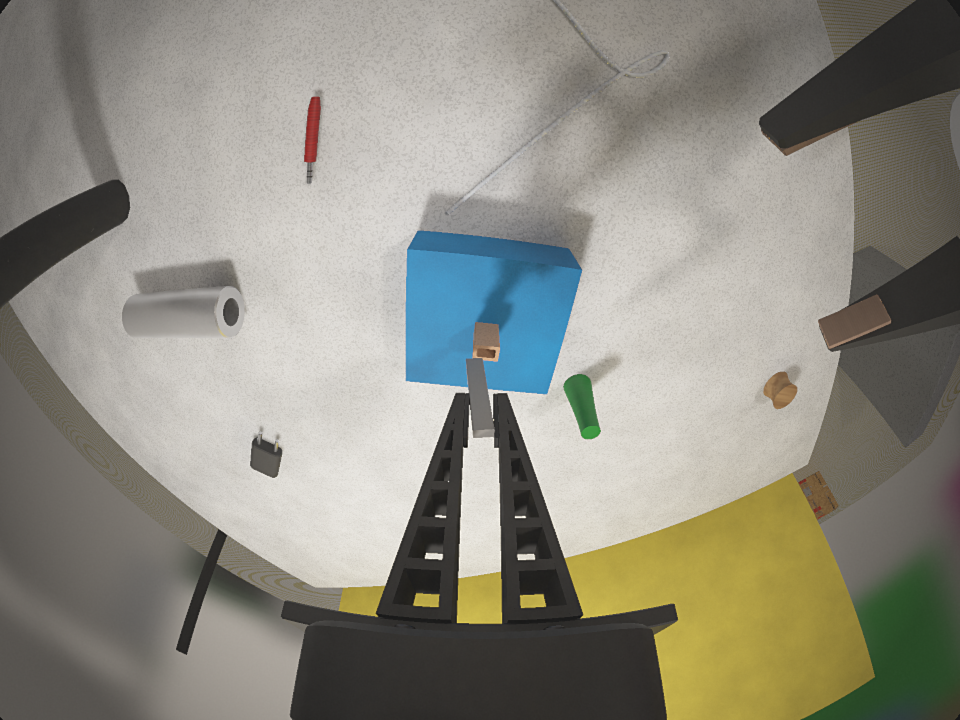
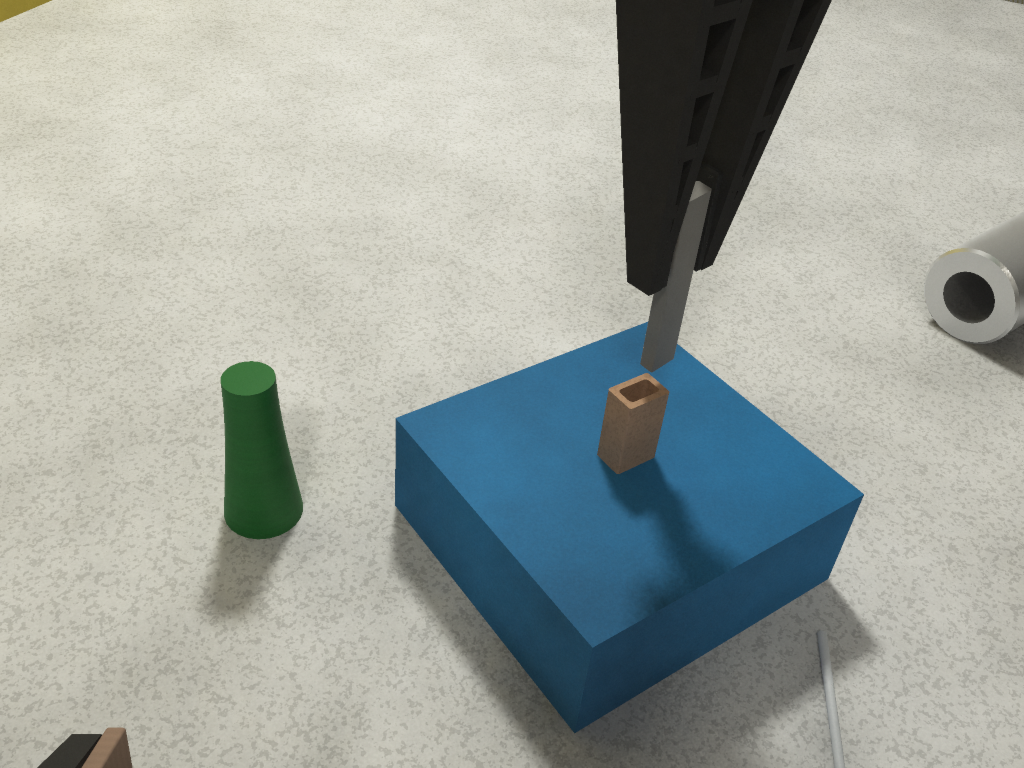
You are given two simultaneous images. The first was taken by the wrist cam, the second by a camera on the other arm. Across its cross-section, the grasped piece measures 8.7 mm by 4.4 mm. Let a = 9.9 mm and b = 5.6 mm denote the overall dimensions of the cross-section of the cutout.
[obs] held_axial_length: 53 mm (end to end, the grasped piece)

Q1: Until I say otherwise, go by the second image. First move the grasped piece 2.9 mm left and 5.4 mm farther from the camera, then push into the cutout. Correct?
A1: Not yet. That move goes the wrong way. Tilt the grasped piece's tail end 6.3° farther from the camera, pivoting on its leading end. Twist it 6.5° clockwise, as seen from its tail end. Move the grasped piece 2.9 mm left and 5.4 mm closer to the camera. Then push it straight in.
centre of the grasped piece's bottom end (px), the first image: (474, 361)
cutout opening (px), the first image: (486, 353)
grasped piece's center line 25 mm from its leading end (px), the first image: (478, 391)
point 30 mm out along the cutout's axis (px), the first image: (486, 391)
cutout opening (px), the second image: (639, 390)
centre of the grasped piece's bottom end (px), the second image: (657, 360)
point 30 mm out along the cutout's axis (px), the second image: (658, 295)
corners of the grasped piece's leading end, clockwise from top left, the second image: (639, 363), (662, 348), (674, 358), (651, 373)
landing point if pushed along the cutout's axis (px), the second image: (652, 380)
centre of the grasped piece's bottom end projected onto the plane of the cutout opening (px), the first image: (474, 354)
